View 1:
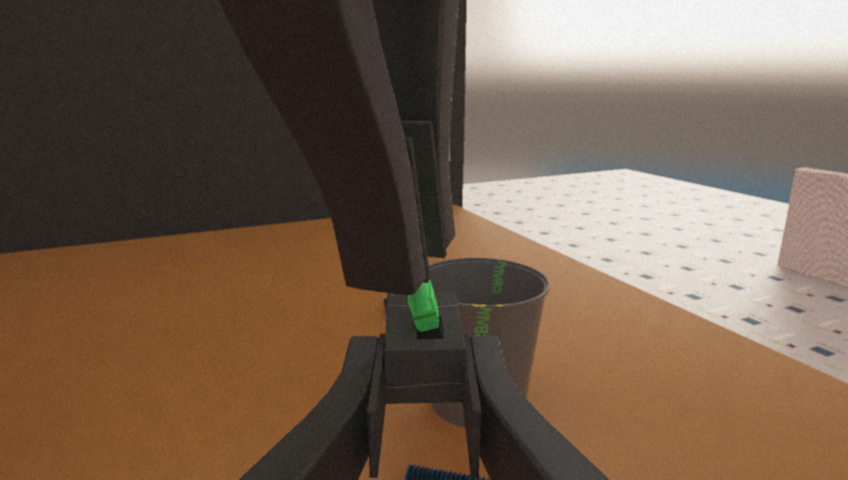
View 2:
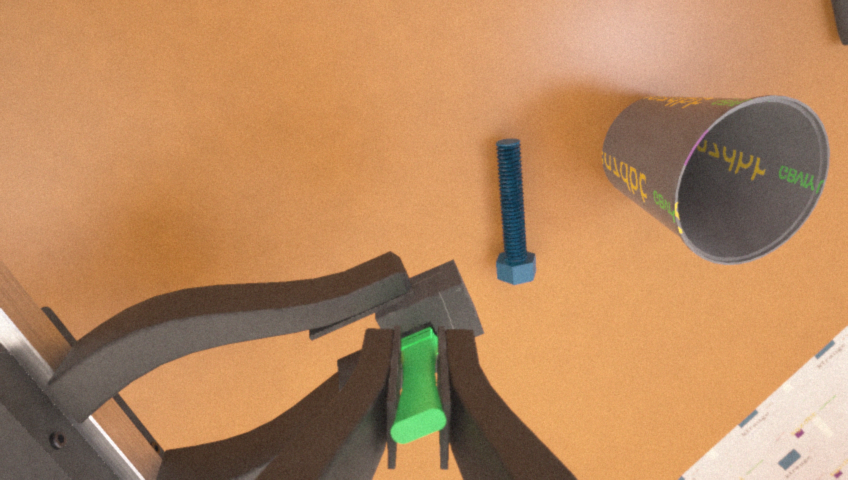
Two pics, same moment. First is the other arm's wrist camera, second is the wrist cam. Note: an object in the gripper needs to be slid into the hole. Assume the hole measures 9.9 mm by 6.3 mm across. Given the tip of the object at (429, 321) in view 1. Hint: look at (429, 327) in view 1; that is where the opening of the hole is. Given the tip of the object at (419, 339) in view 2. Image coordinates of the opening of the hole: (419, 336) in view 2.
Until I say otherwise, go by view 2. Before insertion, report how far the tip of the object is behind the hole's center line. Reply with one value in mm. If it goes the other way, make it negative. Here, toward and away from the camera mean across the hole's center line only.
-0.1
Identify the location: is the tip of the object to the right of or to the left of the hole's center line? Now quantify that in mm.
0.0 mm
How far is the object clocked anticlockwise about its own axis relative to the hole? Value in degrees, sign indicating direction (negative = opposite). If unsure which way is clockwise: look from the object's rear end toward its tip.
0
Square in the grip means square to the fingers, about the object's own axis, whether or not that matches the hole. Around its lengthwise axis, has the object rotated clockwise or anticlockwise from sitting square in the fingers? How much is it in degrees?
24° anticlockwise
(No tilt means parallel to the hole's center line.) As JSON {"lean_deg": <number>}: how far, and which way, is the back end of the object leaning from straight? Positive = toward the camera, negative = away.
{"lean_deg": 15}
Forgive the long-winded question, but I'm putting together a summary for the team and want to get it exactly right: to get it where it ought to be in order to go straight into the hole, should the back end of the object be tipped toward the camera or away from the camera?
Away
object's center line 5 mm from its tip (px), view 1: (423, 304)
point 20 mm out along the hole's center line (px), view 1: (429, 254)
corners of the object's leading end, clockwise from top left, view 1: (420, 316), (436, 311), (438, 327), (420, 331)
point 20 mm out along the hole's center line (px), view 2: (426, 379)
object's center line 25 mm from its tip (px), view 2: (419, 373)
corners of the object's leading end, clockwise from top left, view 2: (405, 337), (427, 327), (433, 341), (411, 350)
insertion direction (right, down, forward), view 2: [-0.10, -0.41, 0.91]
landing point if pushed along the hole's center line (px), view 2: (418, 336)
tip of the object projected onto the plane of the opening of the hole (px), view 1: (429, 327)
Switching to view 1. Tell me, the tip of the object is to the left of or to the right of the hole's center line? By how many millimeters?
0.1 mm left
